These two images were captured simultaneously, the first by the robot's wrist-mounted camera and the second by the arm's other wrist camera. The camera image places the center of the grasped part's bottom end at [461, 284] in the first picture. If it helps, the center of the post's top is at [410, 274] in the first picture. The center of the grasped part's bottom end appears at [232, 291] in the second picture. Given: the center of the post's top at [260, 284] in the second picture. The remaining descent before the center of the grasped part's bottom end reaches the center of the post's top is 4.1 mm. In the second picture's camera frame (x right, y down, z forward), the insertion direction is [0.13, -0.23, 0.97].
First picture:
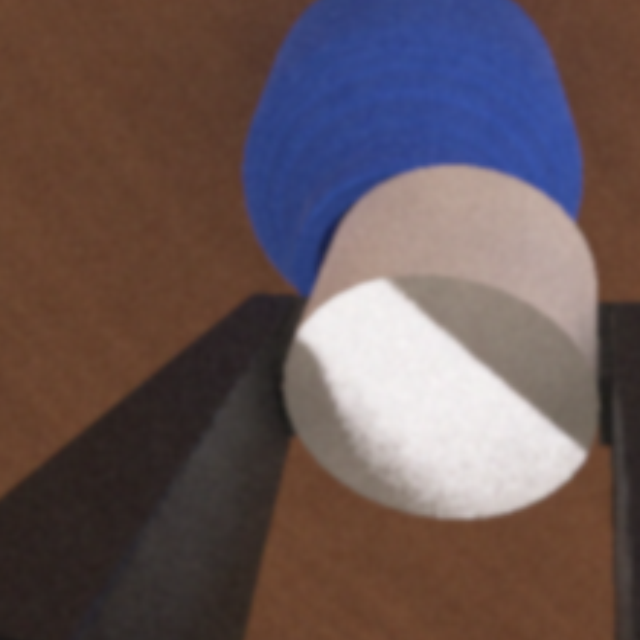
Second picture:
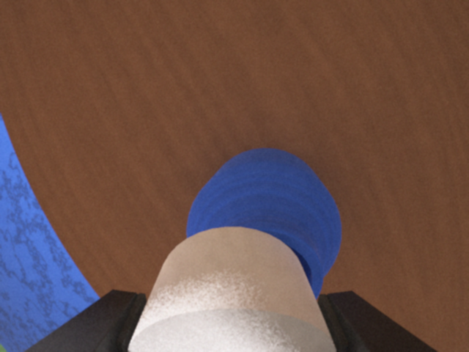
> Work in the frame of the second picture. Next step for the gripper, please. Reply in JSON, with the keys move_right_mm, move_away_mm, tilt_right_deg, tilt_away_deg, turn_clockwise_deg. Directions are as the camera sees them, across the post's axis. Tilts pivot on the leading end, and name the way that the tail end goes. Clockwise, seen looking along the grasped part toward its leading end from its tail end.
{"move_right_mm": 7.9, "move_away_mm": -0.7, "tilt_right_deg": -8, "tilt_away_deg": 0, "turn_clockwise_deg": 0}
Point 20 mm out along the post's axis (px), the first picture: [409, 348]
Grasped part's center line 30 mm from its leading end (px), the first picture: [439, 407]
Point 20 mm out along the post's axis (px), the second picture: [256, 333]
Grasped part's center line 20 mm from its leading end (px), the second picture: [232, 344]
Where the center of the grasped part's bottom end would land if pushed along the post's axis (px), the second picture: [234, 283]
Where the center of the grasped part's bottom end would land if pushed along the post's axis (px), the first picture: [460, 271]
